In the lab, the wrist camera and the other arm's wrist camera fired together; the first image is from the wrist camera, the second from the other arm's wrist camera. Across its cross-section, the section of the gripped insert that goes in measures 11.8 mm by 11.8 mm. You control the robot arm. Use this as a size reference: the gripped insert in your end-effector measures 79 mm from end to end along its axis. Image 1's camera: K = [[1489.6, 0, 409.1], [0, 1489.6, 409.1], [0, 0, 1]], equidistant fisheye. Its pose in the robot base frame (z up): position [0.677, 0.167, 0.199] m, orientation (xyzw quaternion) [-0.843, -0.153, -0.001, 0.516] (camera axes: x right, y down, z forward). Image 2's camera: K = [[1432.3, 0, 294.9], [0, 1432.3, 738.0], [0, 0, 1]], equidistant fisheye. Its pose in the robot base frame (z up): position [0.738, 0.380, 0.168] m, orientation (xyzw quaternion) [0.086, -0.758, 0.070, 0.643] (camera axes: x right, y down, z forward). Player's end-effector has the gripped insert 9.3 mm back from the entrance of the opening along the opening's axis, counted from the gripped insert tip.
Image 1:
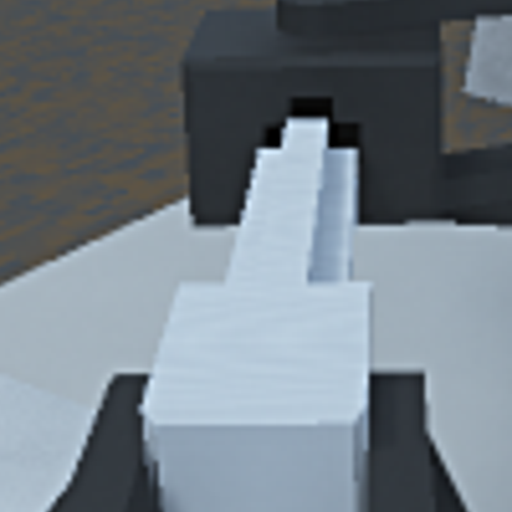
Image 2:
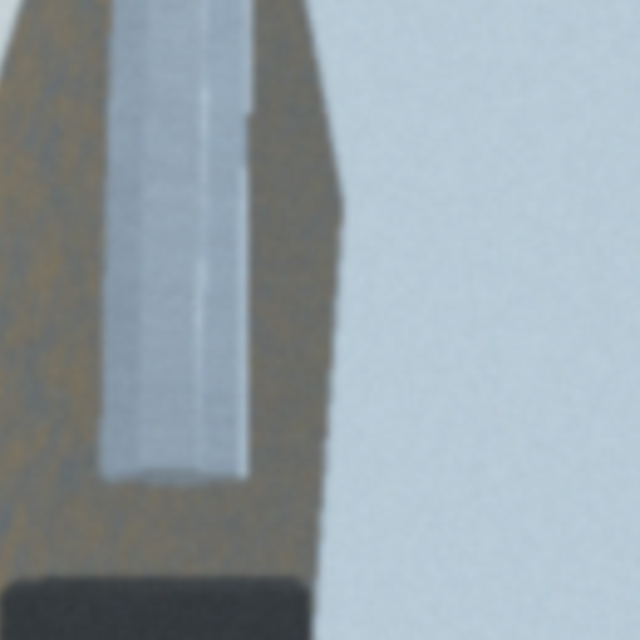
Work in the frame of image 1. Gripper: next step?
It's lined up and straight, so push it straight in.
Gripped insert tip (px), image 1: [308, 166]
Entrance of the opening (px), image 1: [312, 143]
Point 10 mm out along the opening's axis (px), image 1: [308, 168]
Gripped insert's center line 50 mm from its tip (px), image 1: [282, 343]
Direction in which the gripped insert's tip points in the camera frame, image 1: [-0.01, -0.47, 0.88]
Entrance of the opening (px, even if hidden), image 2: [174, 586]
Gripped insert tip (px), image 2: [174, 476]
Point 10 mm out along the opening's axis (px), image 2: [174, 468]
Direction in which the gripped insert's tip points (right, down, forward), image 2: [0.00, 1.00, 0.06]
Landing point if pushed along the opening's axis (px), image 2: [174, 586]
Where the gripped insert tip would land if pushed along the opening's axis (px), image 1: [312, 143]
